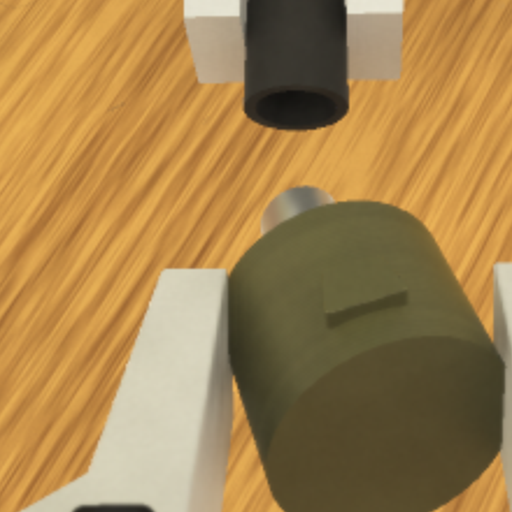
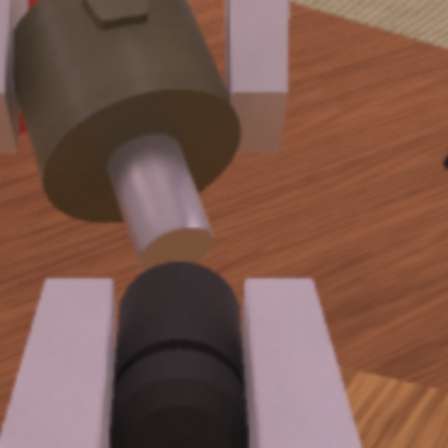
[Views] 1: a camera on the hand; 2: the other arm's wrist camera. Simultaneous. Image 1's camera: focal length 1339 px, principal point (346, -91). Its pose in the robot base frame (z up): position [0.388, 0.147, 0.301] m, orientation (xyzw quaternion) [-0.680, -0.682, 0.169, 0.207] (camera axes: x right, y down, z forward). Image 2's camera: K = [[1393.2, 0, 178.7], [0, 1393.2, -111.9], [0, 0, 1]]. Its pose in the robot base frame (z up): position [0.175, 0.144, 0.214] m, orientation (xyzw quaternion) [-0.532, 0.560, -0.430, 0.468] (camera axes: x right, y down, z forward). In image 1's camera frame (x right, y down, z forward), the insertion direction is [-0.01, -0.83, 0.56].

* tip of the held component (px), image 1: (297, 216)
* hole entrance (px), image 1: (296, 108)
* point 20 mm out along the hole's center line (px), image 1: (295, 256)
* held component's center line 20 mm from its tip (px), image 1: (346, 327)
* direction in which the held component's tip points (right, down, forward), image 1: [-0.30, -0.43, 0.85]
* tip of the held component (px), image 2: (176, 251)
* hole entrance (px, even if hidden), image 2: (179, 316)
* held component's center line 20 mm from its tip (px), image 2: (132, 126)
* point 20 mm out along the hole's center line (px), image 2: (179, 230)
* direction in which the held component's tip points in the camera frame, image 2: [0.30, 0.65, -0.70]
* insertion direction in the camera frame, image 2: [0.00, 0.25, -0.97]
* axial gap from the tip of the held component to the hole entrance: 14.9 mm
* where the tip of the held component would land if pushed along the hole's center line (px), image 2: (176, 316)
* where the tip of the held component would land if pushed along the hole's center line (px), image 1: (298, 108)

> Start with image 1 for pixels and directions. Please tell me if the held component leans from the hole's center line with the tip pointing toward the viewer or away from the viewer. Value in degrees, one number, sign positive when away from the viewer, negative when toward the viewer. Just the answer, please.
29

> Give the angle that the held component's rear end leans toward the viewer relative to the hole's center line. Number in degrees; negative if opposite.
29

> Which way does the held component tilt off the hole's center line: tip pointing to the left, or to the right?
left

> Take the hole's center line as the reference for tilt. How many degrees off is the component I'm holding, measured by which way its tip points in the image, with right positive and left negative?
-16°
